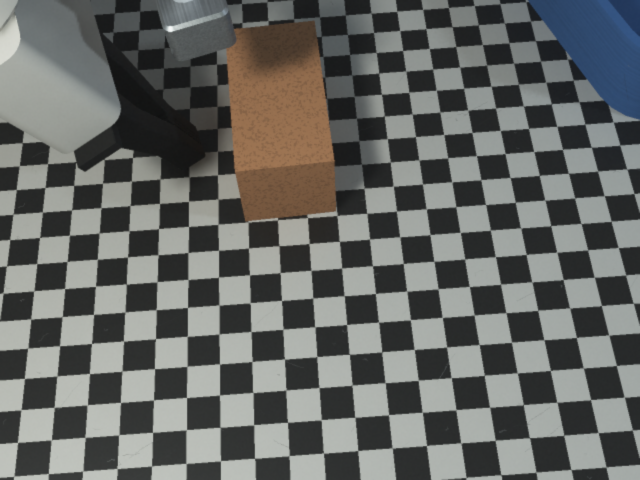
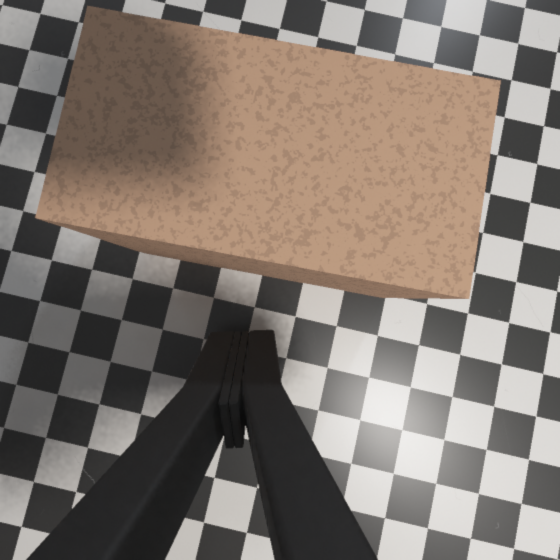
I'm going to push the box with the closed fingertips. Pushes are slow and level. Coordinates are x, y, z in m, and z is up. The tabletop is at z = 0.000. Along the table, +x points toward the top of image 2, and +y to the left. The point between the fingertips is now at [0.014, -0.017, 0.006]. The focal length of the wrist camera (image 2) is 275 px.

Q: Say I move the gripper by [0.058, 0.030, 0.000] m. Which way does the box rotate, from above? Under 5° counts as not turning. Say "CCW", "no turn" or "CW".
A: CW
